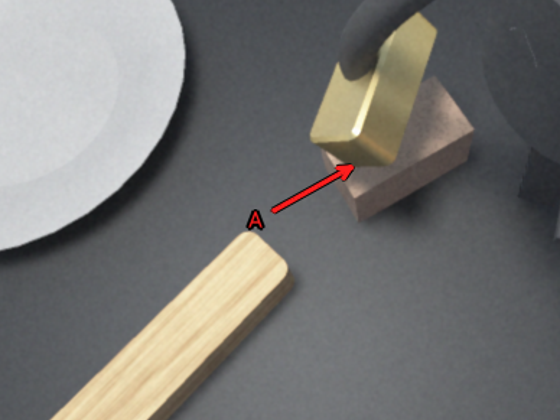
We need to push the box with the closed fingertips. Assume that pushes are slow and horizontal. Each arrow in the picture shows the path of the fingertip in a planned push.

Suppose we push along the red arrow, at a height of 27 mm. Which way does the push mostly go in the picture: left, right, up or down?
right

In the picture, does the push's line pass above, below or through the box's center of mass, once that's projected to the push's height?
Through it

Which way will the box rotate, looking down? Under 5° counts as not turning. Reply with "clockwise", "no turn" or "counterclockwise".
no turn
